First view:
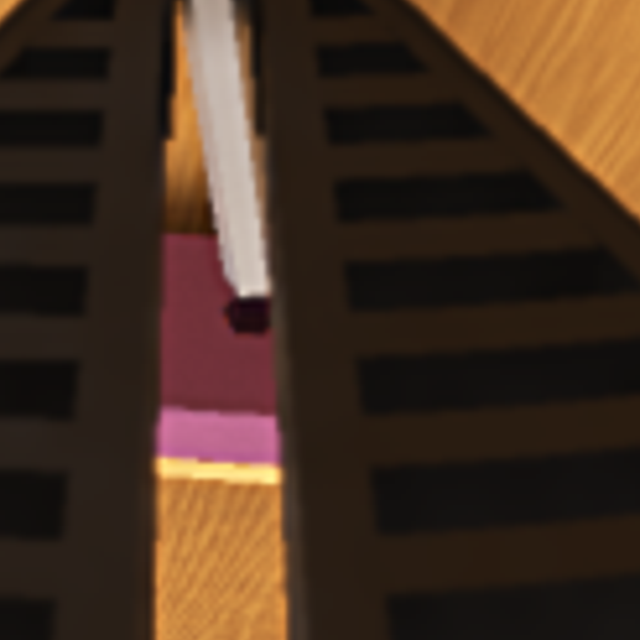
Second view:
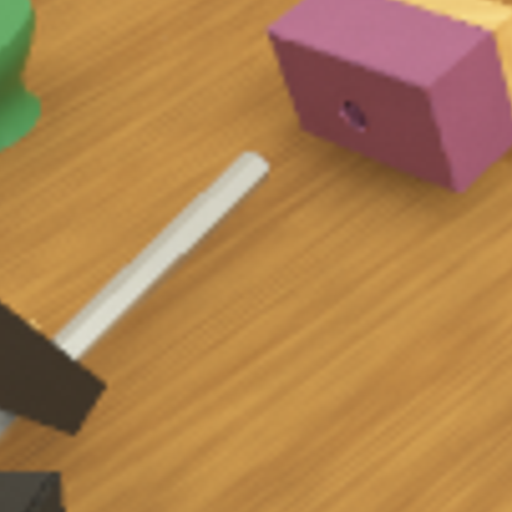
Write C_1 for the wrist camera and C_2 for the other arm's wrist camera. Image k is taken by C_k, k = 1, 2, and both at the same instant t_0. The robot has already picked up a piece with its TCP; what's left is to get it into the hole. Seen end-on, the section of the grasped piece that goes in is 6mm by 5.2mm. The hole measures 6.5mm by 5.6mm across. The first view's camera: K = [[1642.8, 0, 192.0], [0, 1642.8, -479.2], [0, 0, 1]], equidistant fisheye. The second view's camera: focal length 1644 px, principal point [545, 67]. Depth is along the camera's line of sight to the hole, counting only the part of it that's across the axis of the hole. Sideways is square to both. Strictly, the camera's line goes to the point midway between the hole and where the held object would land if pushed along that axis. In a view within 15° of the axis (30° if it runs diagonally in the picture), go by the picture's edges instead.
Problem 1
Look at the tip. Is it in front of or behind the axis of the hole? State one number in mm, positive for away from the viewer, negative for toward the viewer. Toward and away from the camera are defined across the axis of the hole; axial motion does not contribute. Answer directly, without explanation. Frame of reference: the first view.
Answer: -5

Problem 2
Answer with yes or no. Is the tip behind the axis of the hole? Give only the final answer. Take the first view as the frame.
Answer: no

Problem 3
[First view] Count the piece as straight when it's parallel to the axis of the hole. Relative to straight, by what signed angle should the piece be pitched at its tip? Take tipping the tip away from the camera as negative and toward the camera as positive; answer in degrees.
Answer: -2.6°

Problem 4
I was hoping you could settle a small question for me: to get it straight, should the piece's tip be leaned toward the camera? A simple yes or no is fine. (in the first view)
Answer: No

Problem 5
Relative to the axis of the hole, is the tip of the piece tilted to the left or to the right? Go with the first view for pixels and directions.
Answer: right

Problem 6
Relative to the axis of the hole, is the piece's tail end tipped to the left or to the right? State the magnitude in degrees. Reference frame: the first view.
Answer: left, 3.1 degrees
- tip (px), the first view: [253, 275]
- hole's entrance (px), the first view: [251, 311]
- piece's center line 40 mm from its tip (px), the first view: [223, 62]
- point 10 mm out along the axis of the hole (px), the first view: [250, 276]
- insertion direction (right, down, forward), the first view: [0.04, 0.79, 0.62]
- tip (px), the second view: [259, 162]
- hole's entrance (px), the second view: [353, 115]
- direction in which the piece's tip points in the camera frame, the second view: [0.56, -0.61, 0.57]
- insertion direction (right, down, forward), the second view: [0.61, -0.56, 0.56]
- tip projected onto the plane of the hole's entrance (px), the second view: [342, 92]
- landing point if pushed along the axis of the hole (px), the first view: [255, 349]

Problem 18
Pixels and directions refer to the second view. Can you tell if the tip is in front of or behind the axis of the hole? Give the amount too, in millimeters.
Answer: in front, 3 mm

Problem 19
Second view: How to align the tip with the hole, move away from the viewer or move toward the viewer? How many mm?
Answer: away, 3 mm
